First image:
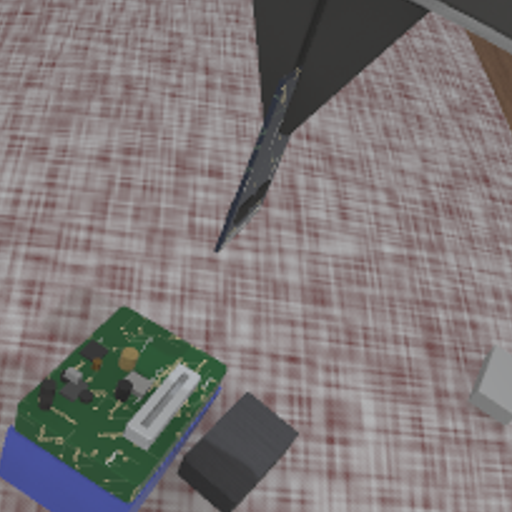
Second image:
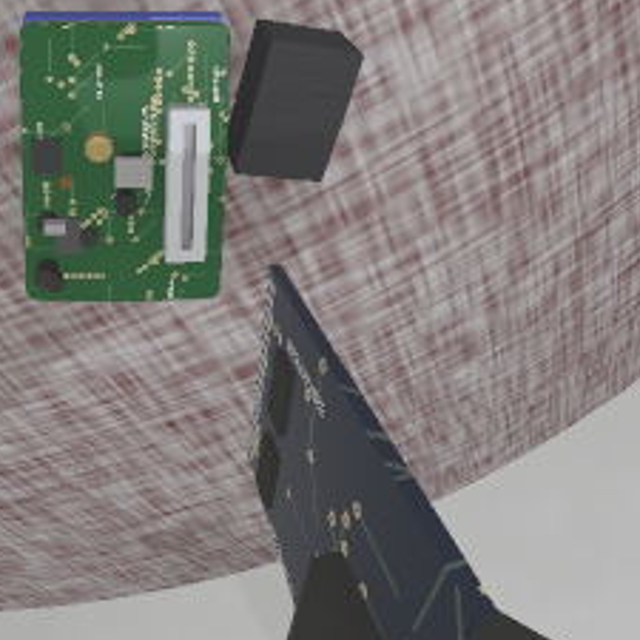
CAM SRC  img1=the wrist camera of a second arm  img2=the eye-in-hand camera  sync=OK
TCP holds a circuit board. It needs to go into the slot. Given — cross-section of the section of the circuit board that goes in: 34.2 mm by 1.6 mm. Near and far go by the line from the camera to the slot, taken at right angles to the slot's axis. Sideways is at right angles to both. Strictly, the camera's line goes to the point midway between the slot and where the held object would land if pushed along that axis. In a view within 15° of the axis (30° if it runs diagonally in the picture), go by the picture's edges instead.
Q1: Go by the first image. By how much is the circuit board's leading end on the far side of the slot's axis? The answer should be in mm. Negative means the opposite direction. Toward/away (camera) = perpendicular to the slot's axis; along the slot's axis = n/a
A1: 0.2
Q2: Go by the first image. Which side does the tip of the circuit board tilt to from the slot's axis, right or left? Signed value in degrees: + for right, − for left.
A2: 0.0
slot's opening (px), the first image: [166, 399]
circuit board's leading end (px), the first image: [237, 230]
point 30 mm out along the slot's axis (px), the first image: [188, 346]
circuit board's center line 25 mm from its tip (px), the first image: [264, 164]
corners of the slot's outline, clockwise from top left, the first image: [183, 371], [190, 376], [147, 428], [139, 423]
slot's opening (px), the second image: [188, 189]
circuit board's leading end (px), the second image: [263, 366]
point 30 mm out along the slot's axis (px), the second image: [206, 232]
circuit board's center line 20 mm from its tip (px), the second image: [300, 454]
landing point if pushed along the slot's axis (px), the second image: [189, 188]
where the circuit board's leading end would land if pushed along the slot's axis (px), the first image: [167, 399]
